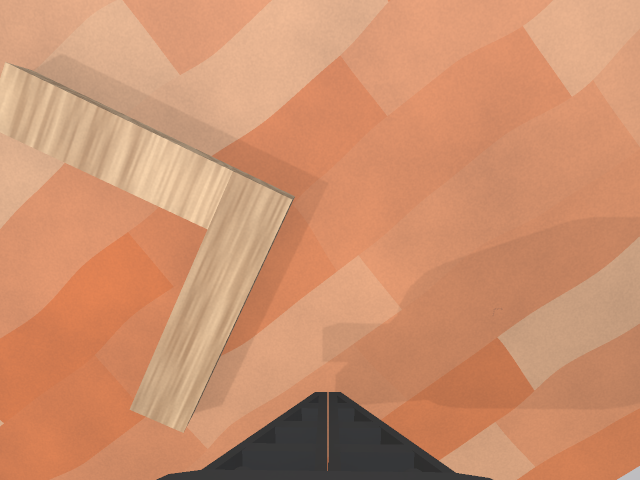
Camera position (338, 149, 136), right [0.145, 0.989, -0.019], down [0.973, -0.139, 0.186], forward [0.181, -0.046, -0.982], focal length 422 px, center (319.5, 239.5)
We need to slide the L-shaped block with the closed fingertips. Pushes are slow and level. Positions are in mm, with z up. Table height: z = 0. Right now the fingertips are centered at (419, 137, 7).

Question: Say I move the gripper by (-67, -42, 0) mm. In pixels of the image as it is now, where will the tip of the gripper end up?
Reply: (162, 230)

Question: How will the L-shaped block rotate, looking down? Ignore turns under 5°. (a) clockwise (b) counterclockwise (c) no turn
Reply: c

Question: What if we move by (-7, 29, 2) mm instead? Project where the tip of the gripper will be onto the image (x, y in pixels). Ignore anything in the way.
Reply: (412, 379)

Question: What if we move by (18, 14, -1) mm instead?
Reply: (374, 448)
